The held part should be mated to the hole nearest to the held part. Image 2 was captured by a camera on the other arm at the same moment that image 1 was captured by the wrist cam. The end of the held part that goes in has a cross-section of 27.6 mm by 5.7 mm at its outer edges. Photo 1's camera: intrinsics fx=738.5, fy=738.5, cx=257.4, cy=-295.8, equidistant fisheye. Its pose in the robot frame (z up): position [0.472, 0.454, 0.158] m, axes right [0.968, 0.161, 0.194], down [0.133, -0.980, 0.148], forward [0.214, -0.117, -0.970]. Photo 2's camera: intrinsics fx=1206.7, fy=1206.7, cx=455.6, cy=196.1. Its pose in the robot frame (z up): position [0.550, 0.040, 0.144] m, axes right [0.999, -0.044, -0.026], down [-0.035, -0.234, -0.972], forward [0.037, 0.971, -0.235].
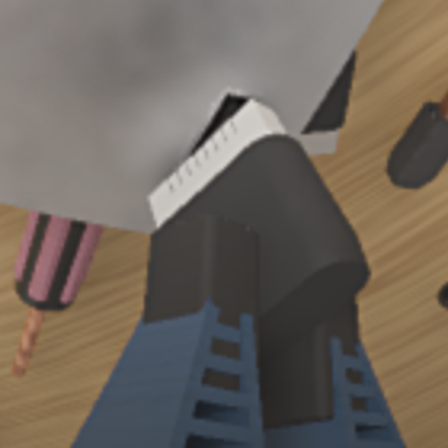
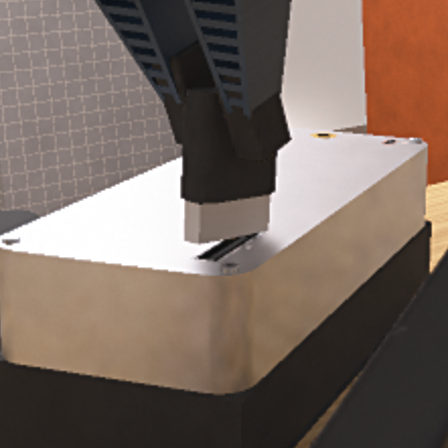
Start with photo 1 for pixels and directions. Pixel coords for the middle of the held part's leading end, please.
(210, 155)
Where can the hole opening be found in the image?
(209, 151)
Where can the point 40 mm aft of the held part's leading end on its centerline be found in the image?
(285, 323)
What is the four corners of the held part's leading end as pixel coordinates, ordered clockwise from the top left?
(148, 196), (251, 98), (273, 111), (171, 207)
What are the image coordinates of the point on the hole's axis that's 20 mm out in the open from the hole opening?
(235, 231)
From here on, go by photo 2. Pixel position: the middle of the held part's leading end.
(227, 236)
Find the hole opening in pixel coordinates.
(228, 245)
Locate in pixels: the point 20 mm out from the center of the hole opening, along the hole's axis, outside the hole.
(228, 174)
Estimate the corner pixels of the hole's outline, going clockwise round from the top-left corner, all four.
(194, 258), (239, 230), (260, 233), (216, 261)
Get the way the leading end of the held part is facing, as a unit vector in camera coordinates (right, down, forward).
[-0.08, 0.98, 0.18]
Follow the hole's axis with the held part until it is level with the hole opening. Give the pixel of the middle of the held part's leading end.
(227, 244)
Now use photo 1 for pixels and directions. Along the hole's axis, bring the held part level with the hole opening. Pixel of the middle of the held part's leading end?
(207, 147)
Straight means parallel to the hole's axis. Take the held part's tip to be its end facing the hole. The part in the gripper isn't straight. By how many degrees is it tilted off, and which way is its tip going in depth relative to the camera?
3°, tip away from the camera
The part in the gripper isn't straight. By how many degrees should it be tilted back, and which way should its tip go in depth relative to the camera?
3°, tip toward the camera
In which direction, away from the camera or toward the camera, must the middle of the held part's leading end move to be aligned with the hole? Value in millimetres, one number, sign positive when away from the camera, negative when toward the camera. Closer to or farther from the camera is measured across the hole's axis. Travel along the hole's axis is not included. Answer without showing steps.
+1.2
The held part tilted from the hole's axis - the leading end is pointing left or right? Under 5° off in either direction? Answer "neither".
neither
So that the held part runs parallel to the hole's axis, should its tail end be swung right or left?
Left
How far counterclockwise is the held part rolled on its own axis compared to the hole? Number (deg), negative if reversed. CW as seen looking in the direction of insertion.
-19
